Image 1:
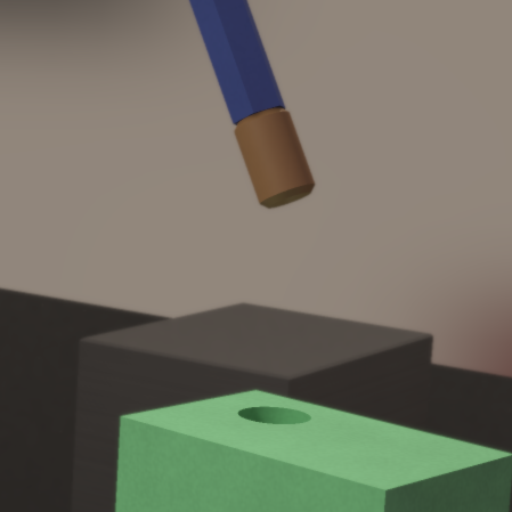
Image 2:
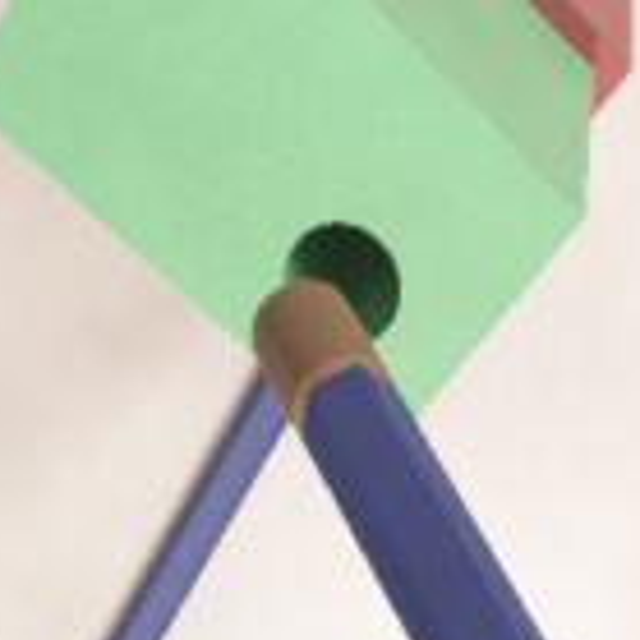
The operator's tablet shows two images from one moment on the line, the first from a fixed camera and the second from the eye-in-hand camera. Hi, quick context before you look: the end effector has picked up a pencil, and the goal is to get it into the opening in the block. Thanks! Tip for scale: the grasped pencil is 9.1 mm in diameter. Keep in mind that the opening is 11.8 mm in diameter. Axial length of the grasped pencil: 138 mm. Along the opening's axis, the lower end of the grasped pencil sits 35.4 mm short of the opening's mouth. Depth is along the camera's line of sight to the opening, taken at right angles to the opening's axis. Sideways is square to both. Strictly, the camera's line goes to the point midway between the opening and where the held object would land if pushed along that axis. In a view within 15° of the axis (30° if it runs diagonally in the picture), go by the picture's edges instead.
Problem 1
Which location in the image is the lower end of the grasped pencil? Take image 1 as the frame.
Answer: (289, 200)
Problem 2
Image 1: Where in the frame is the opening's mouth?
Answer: (274, 415)
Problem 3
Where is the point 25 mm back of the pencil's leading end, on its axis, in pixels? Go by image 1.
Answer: (235, 48)
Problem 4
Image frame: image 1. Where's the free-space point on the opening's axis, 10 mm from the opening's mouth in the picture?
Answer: (278, 354)
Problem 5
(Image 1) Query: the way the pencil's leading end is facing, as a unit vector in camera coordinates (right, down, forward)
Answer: [0.33, 0.94, -0.08]
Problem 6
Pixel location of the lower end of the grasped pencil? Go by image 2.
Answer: (298, 324)
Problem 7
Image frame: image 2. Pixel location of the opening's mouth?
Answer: (342, 286)
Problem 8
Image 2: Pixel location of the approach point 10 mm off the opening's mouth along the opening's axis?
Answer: (332, 315)
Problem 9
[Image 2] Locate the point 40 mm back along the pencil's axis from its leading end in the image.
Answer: (457, 605)
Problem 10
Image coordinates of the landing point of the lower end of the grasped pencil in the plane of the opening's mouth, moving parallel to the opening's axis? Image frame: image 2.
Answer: (340, 217)
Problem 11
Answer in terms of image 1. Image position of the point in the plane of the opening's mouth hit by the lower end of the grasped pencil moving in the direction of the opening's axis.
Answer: (274, 424)
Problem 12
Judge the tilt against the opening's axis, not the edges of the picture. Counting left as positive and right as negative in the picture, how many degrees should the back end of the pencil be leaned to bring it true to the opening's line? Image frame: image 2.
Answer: 27°
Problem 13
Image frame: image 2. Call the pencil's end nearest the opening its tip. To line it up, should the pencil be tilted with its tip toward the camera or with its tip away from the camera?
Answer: Tilt it 4° with its tip away from the camera.
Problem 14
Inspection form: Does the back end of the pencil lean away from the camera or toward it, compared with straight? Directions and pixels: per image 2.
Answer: The back end leans 4° away from the camera.
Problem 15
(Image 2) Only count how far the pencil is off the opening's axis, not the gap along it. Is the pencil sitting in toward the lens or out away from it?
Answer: in
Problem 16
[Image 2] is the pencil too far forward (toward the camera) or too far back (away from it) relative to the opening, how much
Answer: too far forward, 5.8 mm
